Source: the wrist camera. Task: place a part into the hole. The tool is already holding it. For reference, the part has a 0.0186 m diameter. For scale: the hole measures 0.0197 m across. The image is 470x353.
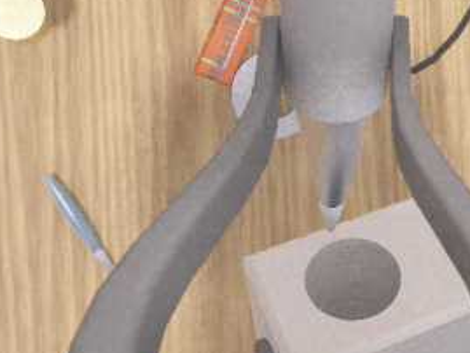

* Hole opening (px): [352, 277]
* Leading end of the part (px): [330, 228]
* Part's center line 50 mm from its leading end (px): [336, 44]
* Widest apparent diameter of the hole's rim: 97 px
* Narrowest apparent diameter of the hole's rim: 82 px
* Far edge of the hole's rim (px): [350, 238]
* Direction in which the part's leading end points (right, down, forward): [-0.04, 0.75, 0.66]
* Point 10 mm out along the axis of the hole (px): [351, 247]
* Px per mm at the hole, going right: 4.9
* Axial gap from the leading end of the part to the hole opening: 4 mm
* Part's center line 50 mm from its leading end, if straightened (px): [320, 45]
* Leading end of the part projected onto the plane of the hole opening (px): [331, 239]
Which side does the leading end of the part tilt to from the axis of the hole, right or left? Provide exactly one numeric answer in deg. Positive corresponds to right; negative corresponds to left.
-3.1
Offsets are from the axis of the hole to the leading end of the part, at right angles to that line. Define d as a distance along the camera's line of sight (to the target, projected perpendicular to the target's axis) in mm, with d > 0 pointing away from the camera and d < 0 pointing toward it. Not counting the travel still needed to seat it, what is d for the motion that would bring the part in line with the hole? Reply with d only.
-10
